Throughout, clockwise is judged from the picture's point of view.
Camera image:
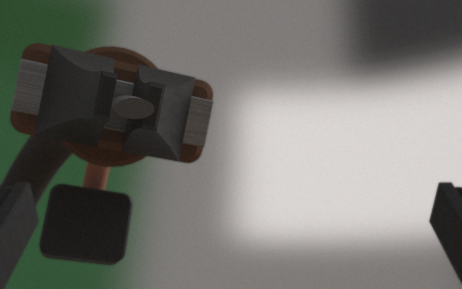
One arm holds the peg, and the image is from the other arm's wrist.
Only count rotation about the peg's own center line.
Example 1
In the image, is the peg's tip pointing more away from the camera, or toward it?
Toward
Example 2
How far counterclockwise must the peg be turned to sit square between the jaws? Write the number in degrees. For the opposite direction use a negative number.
-9.9
